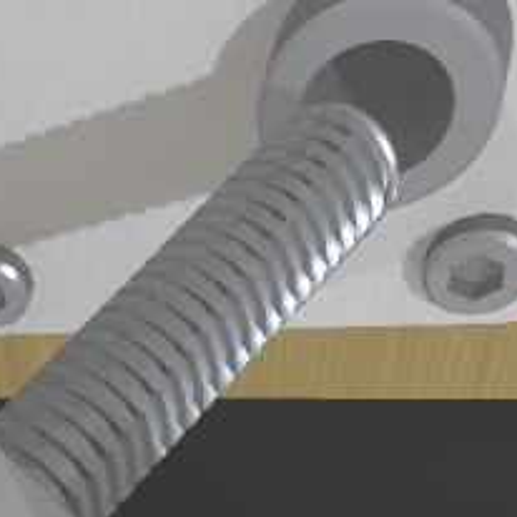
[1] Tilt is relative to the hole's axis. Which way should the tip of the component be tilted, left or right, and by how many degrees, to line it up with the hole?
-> Left, 22 degrees
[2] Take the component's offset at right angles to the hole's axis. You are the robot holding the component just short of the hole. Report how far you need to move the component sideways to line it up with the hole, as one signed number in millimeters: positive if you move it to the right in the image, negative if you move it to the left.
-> +1.3 mm
